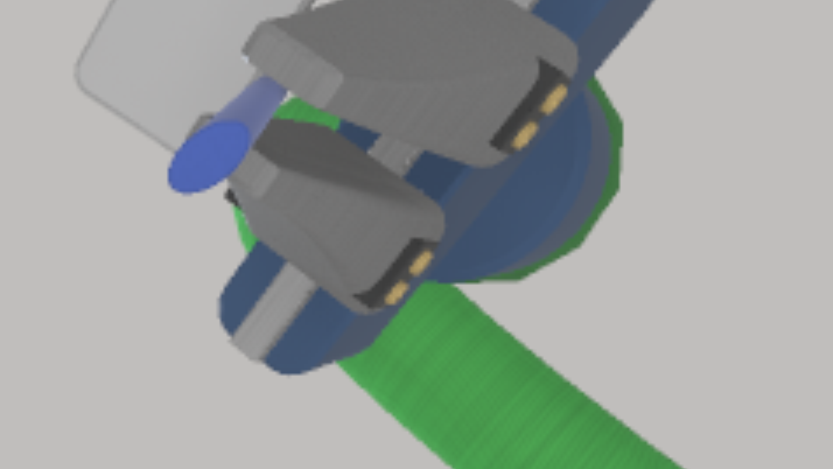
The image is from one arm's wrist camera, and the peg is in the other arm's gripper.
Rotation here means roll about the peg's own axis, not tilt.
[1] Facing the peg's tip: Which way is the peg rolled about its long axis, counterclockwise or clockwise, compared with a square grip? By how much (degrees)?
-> clockwise, 20 degrees
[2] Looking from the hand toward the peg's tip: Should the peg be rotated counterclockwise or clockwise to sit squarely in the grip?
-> clockwise
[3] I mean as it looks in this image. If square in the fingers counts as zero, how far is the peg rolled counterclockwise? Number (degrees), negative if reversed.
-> -20
